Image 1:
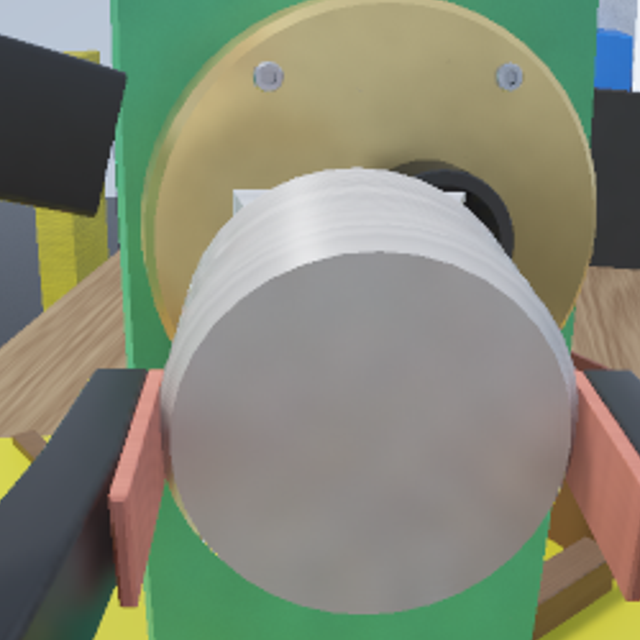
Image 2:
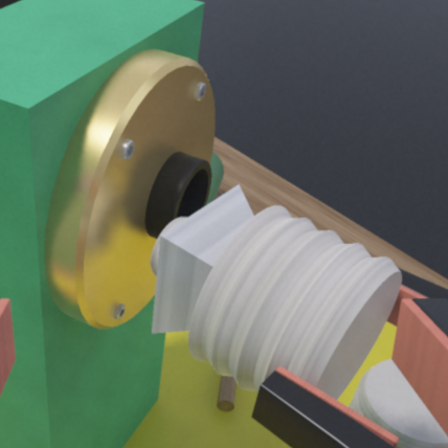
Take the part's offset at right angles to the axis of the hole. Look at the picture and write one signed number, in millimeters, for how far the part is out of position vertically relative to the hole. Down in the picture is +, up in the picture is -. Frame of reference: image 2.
+15.4 mm

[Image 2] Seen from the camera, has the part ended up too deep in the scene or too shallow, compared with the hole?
Too shallow

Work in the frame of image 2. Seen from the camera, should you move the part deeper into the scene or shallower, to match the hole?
Deeper

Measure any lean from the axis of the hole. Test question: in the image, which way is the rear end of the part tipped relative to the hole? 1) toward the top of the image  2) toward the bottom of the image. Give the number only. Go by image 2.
2

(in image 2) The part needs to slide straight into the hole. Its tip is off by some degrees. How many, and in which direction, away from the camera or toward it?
9 degrees, away from the camera.
